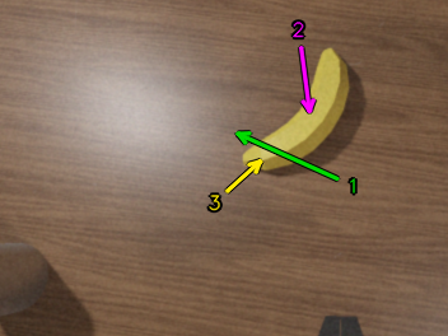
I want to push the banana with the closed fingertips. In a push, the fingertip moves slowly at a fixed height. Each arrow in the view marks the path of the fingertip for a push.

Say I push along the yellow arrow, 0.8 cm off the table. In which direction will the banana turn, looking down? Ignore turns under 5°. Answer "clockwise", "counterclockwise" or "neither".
neither
